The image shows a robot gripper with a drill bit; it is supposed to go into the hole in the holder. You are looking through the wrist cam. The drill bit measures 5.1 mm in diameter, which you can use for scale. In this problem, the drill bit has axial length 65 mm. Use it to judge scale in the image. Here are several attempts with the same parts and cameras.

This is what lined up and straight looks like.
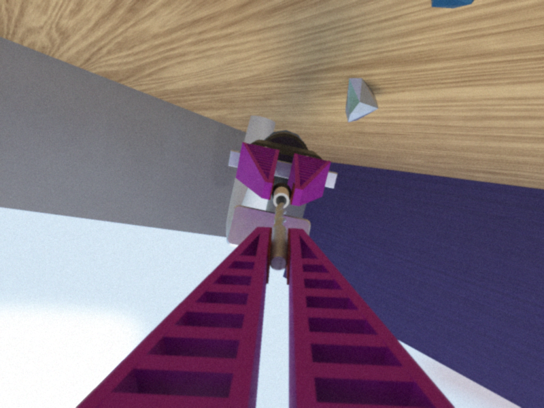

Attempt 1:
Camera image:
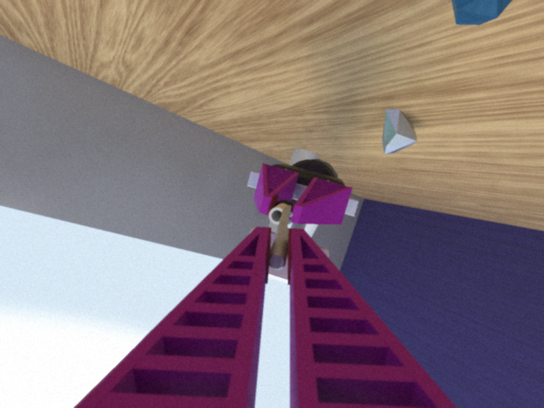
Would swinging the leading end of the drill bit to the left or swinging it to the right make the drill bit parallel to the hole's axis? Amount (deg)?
6° right

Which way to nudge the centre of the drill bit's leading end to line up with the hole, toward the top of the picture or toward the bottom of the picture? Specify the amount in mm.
3 mm down
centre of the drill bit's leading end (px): (288, 210)
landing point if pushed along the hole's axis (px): (288, 209)

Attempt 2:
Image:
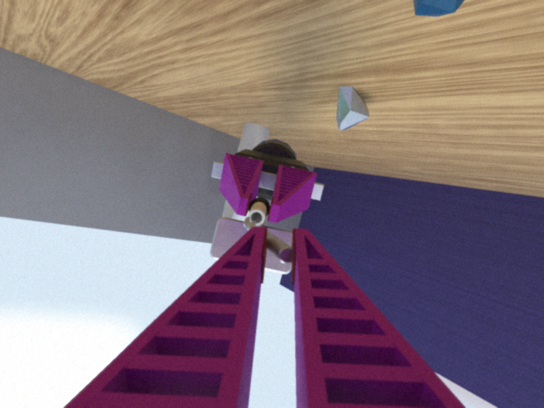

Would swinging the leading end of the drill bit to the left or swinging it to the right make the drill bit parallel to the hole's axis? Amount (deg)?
13° right

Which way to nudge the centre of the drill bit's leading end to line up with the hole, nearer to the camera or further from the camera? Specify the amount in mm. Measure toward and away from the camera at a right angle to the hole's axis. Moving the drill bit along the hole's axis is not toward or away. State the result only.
2 mm nearer
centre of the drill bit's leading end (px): (246, 221)
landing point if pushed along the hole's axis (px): (248, 218)

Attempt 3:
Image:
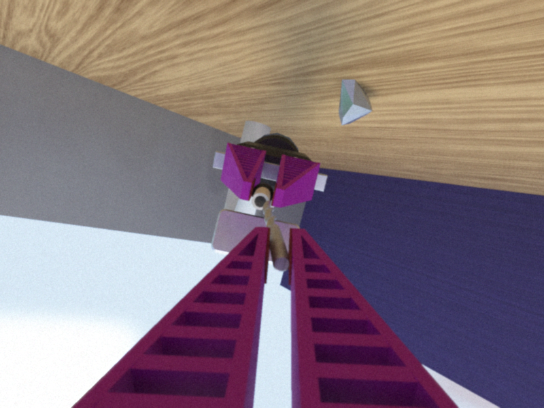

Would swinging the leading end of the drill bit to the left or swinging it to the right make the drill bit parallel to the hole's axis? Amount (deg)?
6° right

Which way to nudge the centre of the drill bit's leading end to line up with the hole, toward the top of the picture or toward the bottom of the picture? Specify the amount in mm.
2 mm up
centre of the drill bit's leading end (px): (267, 205)
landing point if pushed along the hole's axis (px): (267, 204)
